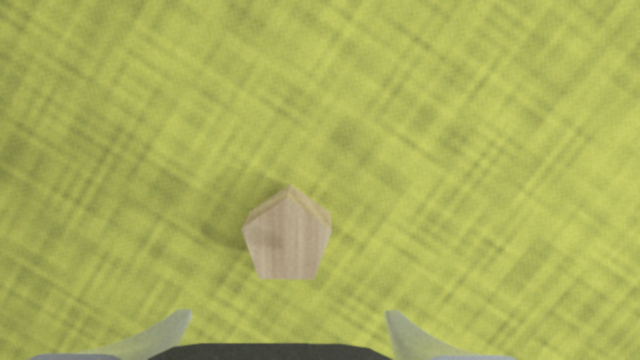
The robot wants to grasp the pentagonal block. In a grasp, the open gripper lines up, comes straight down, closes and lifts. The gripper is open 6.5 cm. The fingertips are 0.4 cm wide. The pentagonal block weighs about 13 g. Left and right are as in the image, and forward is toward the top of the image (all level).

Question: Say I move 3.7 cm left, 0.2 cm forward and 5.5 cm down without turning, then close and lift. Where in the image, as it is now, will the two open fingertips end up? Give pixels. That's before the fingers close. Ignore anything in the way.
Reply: (142, 248) and (286, 249)

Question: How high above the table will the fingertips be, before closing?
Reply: 0.7 cm

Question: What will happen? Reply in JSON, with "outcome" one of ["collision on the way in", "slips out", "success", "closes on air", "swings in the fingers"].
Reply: {"outcome": "collision on the way in"}

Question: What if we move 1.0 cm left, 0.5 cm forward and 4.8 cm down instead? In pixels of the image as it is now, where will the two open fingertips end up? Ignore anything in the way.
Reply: (197, 248) and (346, 249)

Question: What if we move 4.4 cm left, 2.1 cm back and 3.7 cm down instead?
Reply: (113, 315) and (267, 316)
